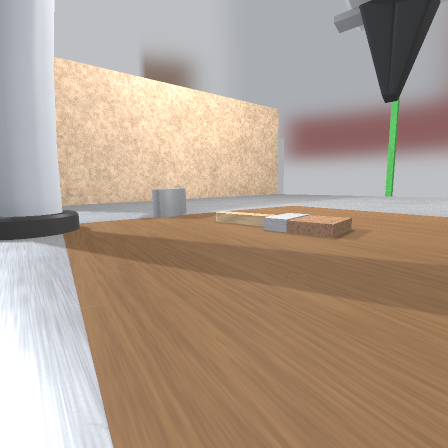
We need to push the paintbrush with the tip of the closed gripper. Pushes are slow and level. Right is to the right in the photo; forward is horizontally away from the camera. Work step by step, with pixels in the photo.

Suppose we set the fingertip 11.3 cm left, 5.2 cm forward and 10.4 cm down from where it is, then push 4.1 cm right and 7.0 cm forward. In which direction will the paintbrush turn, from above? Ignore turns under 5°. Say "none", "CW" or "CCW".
Center of mass: (283, 221)
Path: (242, 222) to (270, 214)
Looking along the push, its line passes 3.1 cm left of the center of mass.
Pushing on the left turns it clockwise.
Answer: CW
